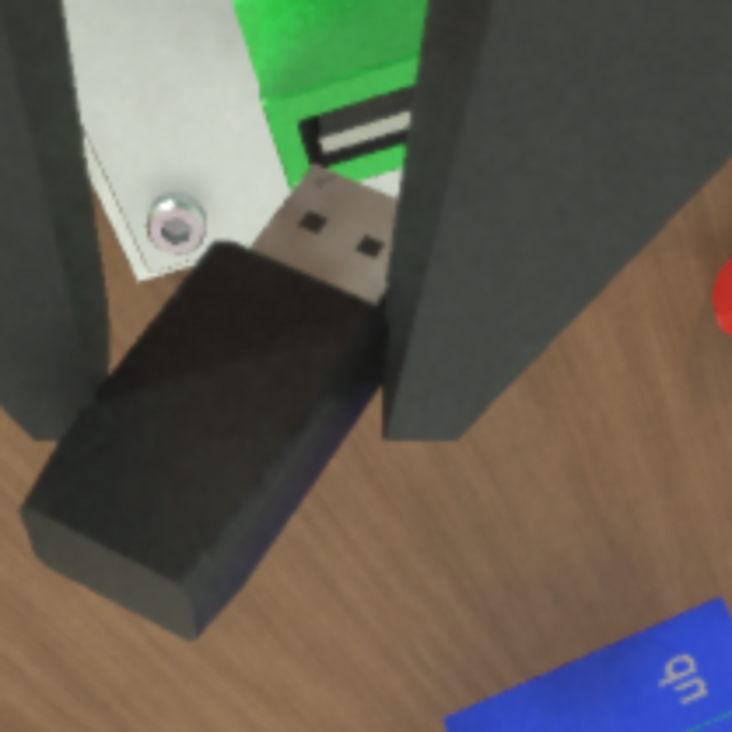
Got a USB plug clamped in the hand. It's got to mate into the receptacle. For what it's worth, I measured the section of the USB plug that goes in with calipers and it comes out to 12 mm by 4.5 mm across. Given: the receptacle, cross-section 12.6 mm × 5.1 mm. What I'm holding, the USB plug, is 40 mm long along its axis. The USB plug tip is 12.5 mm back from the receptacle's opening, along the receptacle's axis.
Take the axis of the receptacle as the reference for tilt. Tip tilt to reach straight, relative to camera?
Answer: 6° away from the camera.

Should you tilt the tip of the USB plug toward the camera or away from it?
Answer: away
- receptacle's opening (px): (371, 126)
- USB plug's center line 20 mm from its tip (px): (250, 380)
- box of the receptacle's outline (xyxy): [295, 76, 447, 172]
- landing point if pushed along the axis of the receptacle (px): (369, 119)
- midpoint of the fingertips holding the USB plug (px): (245, 382)
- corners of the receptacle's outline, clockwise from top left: (295, 121), (436, 76), (447, 131), (311, 172)

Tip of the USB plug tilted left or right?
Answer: Right
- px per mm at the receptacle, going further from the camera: 10.8
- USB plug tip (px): (375, 208)

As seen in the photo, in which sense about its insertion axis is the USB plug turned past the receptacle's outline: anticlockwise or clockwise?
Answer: clockwise

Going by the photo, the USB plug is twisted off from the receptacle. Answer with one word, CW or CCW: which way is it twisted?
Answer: CW
